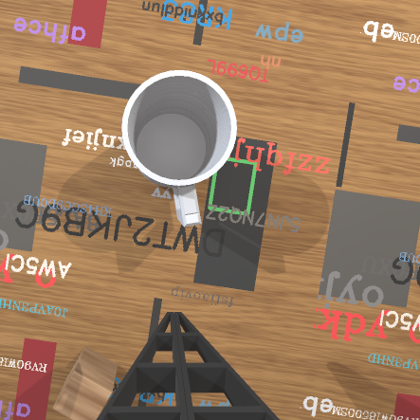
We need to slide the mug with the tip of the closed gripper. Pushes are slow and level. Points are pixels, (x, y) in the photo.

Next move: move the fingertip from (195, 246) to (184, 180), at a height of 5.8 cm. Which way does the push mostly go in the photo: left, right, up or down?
up

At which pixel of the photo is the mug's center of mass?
(175, 149)

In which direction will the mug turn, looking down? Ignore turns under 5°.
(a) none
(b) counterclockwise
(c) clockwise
a
